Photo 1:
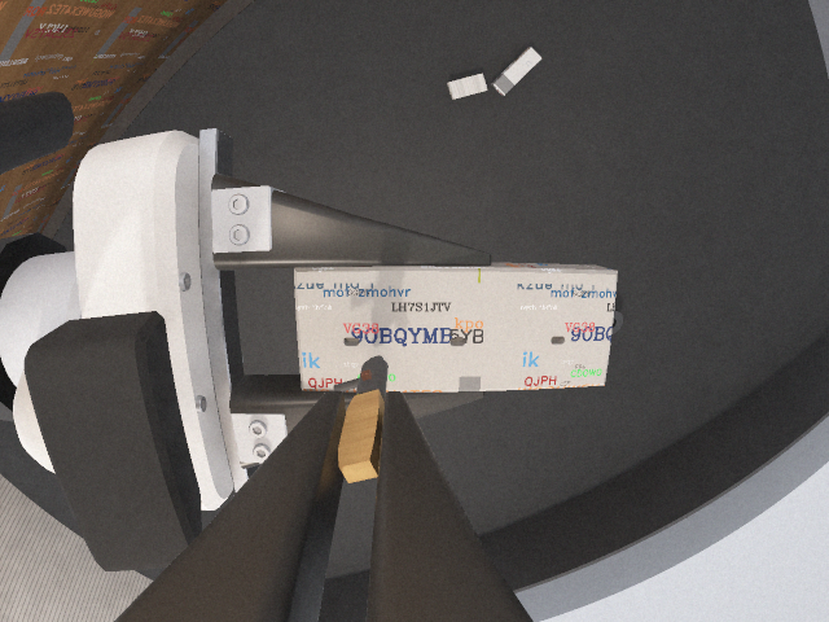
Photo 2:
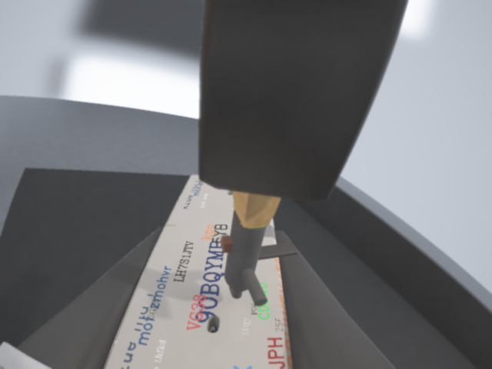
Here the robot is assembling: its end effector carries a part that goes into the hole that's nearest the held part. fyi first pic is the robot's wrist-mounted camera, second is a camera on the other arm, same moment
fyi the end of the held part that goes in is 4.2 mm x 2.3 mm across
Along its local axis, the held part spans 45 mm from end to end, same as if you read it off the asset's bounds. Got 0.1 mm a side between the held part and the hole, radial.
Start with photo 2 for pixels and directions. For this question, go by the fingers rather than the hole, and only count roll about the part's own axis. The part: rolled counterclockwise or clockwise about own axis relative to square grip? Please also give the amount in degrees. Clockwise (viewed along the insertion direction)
19° counterclockwise
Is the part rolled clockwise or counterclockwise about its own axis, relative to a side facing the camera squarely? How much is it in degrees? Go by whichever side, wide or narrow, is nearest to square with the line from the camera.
25° counterclockwise
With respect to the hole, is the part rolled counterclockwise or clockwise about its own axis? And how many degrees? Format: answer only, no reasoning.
19° counterclockwise
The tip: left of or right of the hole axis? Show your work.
Tip at [235, 291], hole at [213, 323]
Gap along the axis ≈ 2.7 mm
Pushed straight in, it lands at [235, 299]
Its miss has a component of 24.4 px right
Scale that way ≈ 4.62 px/mm
Offset = 24.4 / 4.62 = 5.3 mm
Answer: Right
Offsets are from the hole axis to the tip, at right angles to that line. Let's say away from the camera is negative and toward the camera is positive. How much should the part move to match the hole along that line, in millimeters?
+6.4 mm
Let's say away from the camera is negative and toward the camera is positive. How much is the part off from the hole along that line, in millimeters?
-6.4 mm
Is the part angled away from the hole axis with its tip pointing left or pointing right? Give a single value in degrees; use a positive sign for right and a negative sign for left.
-8
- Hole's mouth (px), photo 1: [351, 341]
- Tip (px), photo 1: [376, 359]
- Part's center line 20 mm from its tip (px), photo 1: [369, 399]
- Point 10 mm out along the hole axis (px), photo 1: [346, 352]
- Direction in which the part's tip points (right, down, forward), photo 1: [-0.01, -0.34, 0.94]
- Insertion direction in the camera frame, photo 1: [-0.02, -0.21, 0.98]
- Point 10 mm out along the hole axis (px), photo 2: [208, 295]
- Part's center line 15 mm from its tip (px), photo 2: [245, 240]
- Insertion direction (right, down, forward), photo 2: [-0.01, 0.90, 0.43]
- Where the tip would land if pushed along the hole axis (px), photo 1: [376, 356]
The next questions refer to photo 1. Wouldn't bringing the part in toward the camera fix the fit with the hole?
Yes
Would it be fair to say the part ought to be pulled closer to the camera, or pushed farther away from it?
pulled
